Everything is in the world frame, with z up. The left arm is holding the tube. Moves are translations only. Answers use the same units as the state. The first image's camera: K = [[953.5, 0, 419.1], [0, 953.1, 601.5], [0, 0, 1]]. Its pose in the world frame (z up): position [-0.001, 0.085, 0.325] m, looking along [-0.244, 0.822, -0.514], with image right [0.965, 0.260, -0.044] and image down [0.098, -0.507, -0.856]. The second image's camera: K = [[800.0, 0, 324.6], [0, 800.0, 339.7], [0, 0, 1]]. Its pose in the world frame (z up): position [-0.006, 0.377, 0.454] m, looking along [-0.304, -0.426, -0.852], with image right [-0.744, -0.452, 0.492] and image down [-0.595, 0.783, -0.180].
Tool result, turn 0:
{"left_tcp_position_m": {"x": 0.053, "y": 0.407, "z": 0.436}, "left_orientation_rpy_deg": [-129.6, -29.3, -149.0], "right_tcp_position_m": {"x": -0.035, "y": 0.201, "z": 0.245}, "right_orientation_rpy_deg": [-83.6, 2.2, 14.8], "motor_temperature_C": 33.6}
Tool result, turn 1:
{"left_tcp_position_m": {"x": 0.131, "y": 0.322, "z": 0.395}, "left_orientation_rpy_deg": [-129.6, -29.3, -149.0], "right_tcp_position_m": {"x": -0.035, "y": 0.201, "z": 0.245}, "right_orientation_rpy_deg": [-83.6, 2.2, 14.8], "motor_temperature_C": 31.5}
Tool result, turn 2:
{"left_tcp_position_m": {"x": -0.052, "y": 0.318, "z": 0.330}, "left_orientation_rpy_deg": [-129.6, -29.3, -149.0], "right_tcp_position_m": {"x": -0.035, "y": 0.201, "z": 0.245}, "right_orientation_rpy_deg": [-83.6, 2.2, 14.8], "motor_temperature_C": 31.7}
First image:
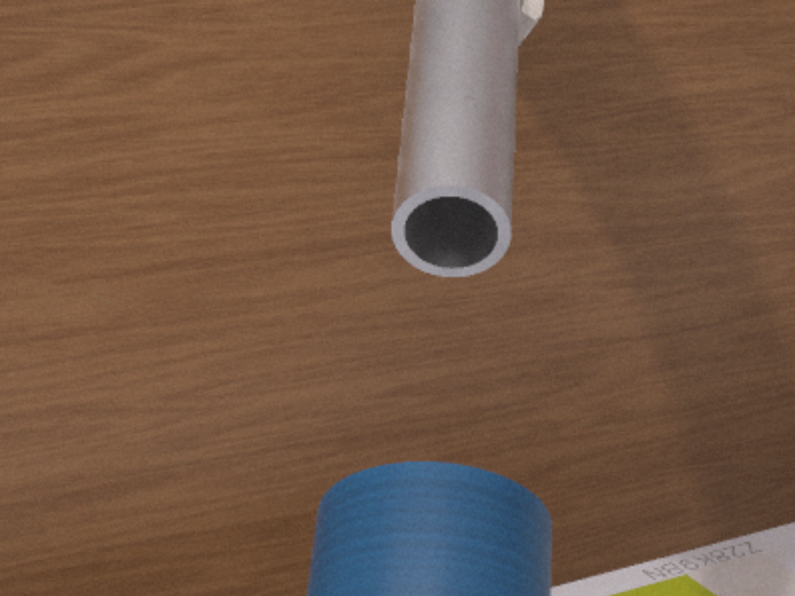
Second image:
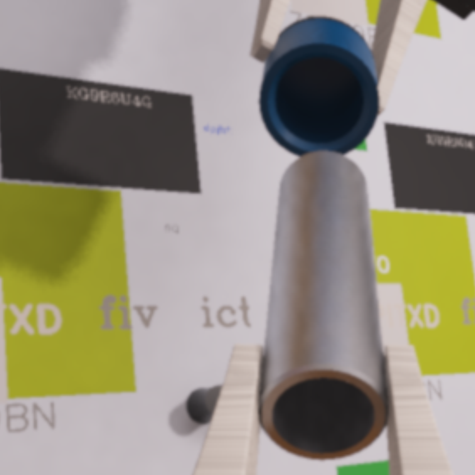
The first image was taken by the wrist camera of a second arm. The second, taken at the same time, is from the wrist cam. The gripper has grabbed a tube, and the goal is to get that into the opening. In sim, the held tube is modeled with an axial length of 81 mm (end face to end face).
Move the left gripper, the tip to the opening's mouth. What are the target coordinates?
{"x": -0.044, "y": 0.270, "z": 0.295}
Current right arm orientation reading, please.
[-83.6, 2.2, 14.8]
